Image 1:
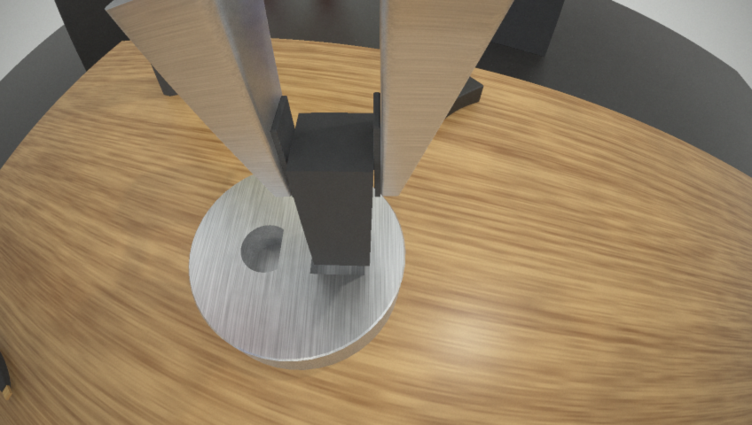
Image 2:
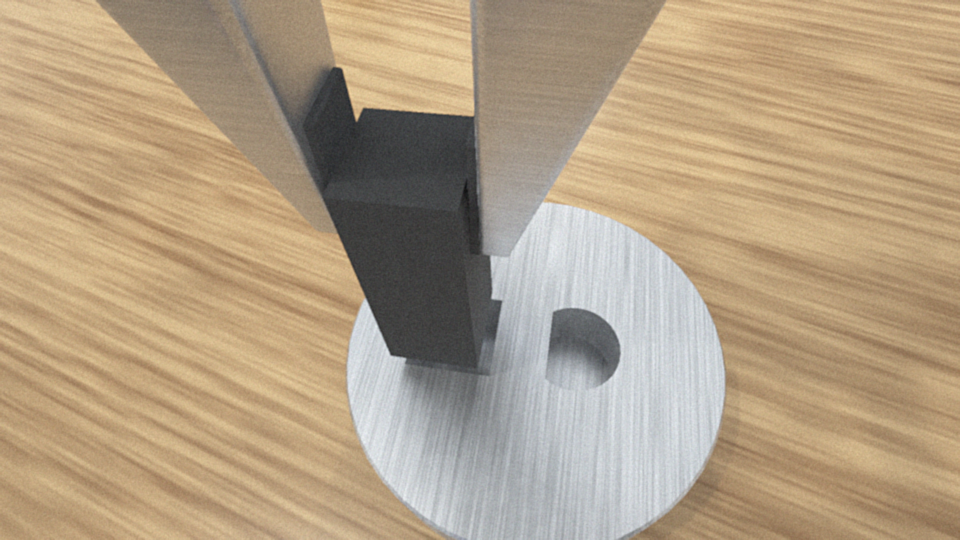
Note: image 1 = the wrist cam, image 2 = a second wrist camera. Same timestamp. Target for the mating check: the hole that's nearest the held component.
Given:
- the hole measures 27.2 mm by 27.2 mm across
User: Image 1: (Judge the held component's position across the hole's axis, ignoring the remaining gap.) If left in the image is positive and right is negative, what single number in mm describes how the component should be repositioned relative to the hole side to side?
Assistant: +2.9 mm

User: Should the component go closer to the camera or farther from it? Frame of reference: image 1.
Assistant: Closer

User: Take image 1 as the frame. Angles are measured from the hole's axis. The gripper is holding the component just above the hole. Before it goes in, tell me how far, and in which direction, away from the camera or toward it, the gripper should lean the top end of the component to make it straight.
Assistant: 2 degrees, away from the camera

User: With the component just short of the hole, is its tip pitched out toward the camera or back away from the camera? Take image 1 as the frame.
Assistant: Back away from the camera
